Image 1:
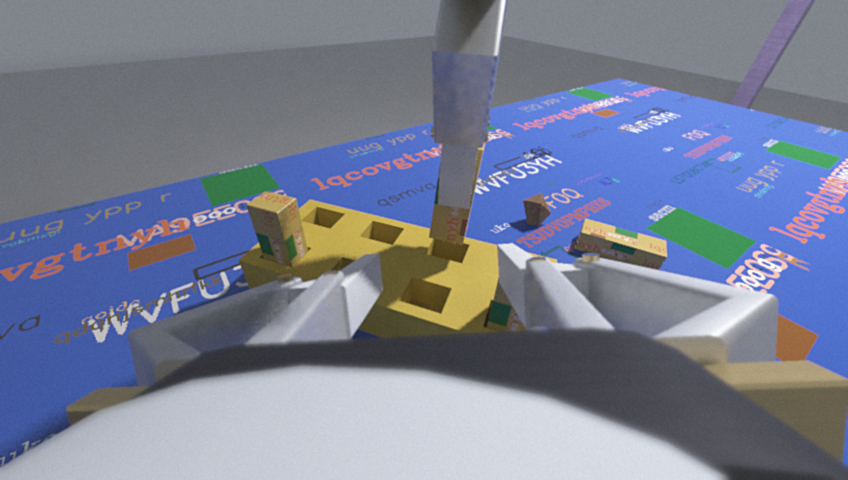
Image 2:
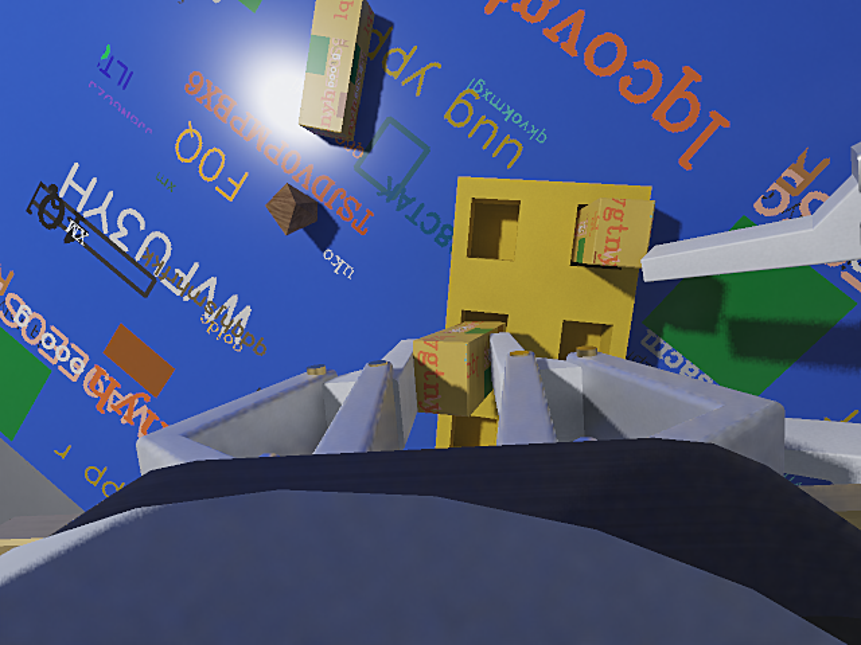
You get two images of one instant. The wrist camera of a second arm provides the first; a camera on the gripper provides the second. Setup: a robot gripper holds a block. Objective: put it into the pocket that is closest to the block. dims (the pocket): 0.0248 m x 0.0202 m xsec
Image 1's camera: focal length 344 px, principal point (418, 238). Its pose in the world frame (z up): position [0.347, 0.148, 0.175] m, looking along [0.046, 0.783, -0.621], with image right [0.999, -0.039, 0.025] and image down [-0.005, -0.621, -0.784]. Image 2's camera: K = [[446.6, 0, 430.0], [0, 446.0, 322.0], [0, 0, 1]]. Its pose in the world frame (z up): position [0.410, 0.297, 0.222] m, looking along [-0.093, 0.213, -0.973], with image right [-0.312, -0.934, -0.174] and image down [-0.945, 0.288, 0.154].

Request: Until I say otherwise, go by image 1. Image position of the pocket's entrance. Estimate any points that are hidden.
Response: (447, 249)
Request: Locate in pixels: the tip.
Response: (447, 235)
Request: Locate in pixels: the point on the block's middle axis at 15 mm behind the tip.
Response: (451, 214)
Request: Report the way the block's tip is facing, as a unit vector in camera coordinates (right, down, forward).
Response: [-0.12, 0.86, 0.49]
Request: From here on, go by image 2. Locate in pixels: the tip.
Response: (485, 347)
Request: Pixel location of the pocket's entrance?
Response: (482, 340)
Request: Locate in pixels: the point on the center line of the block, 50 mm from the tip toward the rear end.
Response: (449, 372)
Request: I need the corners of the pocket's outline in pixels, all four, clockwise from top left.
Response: (461, 309), (508, 314), (502, 370), (456, 364)
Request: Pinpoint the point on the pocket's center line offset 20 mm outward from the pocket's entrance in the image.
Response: (479, 349)
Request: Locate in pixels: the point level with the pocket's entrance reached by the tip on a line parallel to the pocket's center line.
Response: (487, 341)
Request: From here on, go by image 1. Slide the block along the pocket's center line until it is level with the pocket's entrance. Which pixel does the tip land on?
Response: (446, 251)
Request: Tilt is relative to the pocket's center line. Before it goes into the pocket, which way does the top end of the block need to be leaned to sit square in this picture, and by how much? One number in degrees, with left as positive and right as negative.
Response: 4.3°
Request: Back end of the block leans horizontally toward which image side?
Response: Right
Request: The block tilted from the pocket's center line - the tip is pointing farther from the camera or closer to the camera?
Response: closer
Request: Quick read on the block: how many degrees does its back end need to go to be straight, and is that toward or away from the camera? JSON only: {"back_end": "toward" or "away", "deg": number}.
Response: {"back_end": "toward", "deg": 9.3}
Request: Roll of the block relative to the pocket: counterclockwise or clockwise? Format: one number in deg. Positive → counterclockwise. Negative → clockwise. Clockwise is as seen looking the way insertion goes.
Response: 6.3
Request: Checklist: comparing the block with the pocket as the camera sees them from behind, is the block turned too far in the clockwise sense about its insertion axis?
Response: No
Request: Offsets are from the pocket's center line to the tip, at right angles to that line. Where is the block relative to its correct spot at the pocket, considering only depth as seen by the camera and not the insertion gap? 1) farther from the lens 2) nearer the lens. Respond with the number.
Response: 2
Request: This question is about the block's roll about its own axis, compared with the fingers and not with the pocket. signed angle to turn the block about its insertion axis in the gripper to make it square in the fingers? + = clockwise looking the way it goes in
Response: -4.0°
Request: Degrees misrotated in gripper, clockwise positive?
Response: +4.0°
